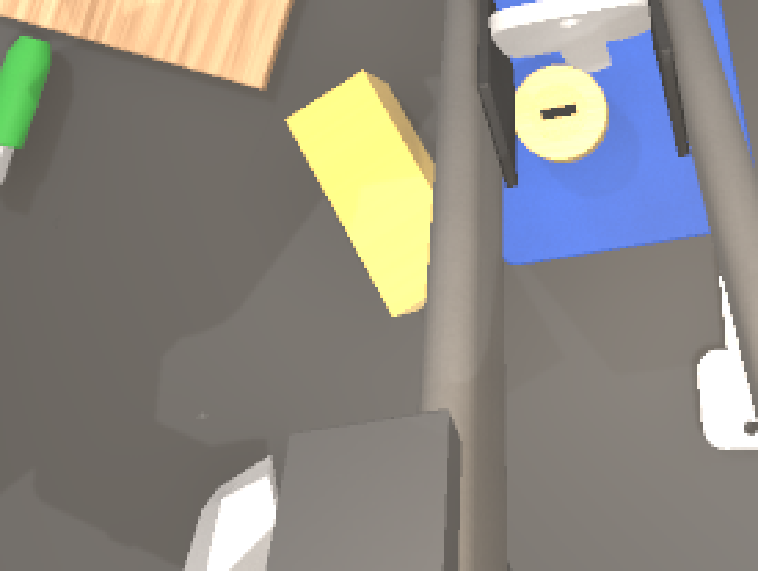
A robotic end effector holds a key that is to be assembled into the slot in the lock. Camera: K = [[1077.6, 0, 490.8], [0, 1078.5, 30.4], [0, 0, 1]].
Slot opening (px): [558, 111]
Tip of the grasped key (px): [590, 67]
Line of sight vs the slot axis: 9°

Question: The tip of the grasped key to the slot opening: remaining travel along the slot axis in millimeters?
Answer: Unclear from nearly end-on: about 45 to 74 mm. A look from the side would settle it.

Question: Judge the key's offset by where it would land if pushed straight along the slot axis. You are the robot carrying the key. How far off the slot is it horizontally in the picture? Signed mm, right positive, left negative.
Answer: +12.5 mm

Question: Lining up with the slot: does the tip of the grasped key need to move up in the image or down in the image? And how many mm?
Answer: 2.4 mm down

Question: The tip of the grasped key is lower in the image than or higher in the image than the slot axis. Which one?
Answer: Higher
